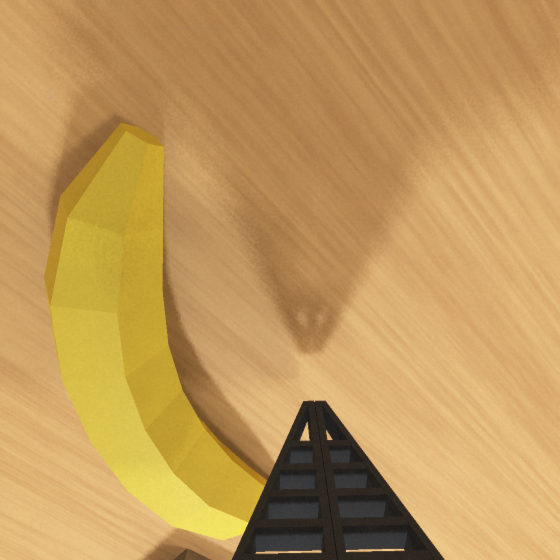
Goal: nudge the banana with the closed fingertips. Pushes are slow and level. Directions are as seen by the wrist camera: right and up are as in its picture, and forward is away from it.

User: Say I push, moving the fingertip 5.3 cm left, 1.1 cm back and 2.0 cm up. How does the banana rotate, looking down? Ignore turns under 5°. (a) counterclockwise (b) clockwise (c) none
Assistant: a

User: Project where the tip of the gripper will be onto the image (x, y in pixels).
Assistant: (111, 344)

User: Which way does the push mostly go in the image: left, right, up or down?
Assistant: left

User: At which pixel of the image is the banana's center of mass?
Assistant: (154, 394)

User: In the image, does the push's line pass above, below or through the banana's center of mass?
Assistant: Above it

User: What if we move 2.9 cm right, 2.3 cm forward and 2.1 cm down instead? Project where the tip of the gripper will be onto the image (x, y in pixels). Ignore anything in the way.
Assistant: (395, 450)
